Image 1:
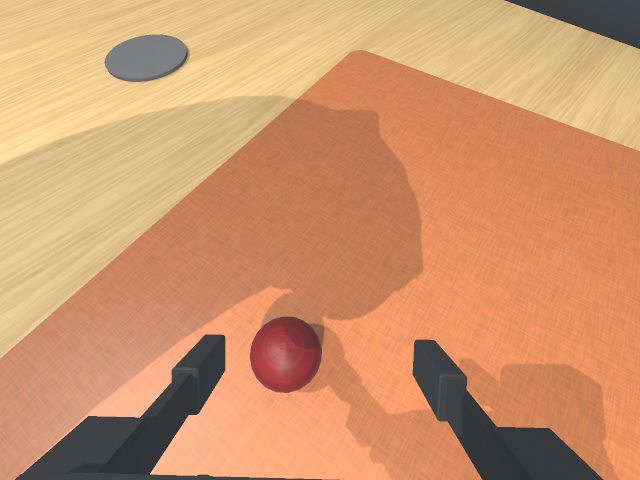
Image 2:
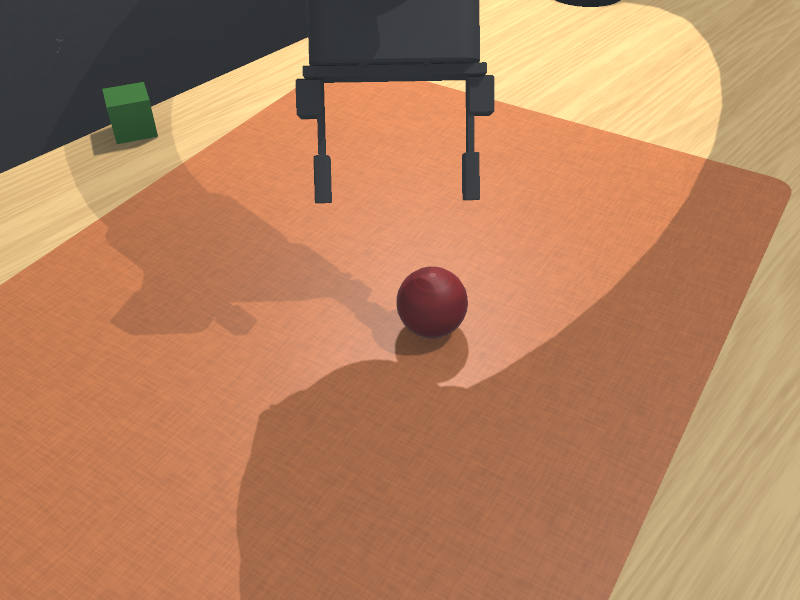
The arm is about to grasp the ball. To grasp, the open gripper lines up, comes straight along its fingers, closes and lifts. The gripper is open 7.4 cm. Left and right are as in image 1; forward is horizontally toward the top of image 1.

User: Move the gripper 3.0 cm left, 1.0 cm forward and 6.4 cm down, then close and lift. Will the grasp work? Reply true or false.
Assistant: true

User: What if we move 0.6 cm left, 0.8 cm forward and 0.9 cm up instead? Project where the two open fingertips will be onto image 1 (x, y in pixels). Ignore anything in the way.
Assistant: (208, 328) and (401, 333)

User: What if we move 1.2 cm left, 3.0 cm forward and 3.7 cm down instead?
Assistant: (229, 307) and (363, 310)

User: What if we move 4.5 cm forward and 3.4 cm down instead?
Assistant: (254, 279) and (384, 282)

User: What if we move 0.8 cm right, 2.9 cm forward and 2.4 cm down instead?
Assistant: (263, 301) and (407, 304)

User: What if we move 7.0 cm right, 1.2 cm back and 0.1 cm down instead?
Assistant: (407, 386) and (603, 391)

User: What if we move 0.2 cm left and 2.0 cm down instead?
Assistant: (232, 360) and (395, 364)

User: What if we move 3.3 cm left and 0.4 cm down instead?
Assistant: (146, 354) and (328, 359)

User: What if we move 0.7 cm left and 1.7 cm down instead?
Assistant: (220, 359) and (386, 363)
